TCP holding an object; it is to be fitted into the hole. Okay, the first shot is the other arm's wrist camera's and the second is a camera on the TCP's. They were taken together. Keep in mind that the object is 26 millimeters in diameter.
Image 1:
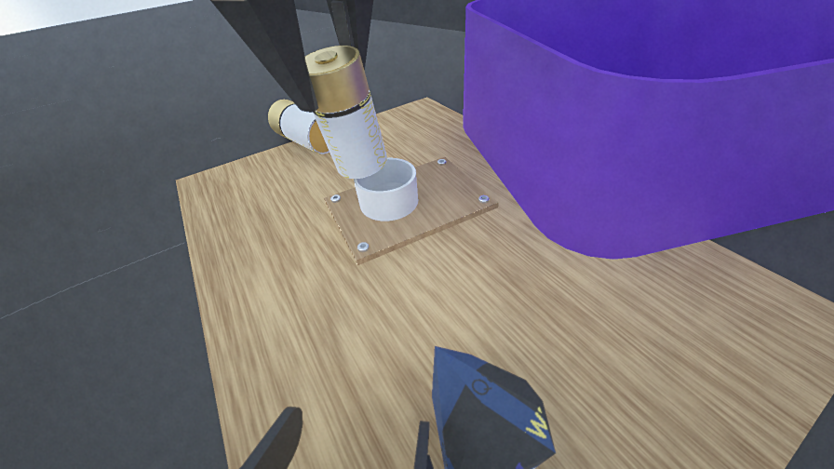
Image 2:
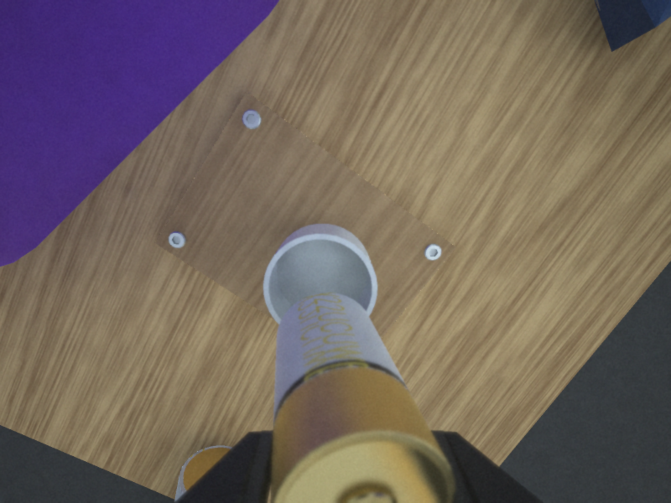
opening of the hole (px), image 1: (384, 174)
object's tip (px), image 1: (362, 162)
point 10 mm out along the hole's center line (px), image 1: (381, 156)
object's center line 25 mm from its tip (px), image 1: (346, 117)
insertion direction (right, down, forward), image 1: [0.07, 0.72, 0.69]
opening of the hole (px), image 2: (320, 289)
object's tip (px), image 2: (325, 337)
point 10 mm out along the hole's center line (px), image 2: (318, 303)
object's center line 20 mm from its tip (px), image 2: (335, 381)
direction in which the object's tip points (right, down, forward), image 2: [-0.14, -0.27, 0.95]
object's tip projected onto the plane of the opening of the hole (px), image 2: (325, 328)
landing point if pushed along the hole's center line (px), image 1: (364, 171)
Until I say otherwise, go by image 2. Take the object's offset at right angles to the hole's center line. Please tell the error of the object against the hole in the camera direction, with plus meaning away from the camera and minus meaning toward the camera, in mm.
+11 mm
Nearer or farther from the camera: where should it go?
nearer
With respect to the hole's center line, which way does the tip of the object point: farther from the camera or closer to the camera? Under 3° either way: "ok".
ok
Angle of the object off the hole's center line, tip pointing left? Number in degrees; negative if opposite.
+8
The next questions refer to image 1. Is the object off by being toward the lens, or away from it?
Away from the lens, 6 mm.
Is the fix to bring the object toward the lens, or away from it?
Toward the lens, 6 mm.
